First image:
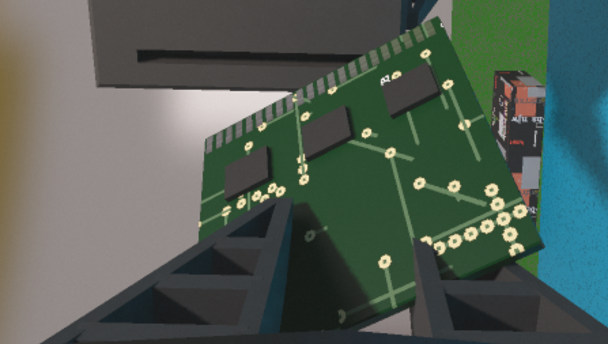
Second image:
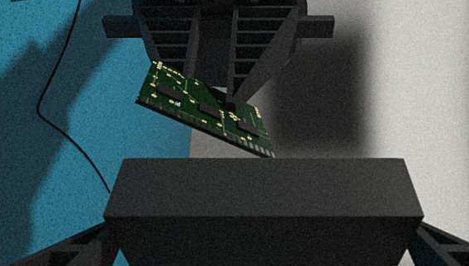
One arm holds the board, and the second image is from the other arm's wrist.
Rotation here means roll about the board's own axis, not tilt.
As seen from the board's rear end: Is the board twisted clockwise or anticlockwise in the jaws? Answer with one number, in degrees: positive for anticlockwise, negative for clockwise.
30

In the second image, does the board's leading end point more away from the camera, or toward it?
toward

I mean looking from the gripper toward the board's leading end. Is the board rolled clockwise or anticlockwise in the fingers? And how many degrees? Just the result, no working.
30° anticlockwise
